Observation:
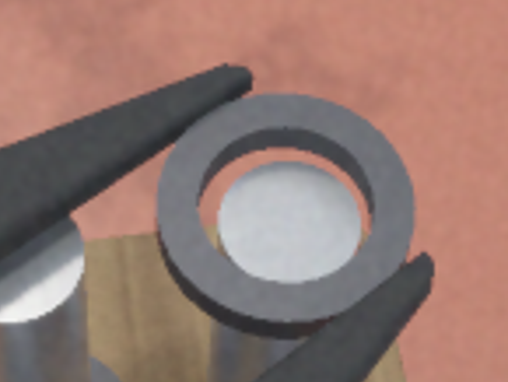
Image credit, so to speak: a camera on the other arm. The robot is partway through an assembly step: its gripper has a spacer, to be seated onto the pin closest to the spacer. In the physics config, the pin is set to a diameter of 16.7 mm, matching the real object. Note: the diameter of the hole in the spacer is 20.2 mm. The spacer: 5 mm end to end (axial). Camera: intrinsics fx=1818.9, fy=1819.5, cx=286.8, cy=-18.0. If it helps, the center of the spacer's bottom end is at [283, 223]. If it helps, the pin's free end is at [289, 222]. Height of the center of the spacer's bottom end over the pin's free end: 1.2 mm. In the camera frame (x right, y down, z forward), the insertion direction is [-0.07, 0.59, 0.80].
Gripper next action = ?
It's lined up and straight, so push it straight on.

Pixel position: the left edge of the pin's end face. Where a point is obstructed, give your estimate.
[219, 212]

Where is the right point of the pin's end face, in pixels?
[360, 231]

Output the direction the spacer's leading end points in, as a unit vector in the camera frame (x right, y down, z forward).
[-0.06, 0.59, 0.80]

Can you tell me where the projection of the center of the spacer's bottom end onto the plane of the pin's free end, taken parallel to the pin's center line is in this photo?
[283, 227]
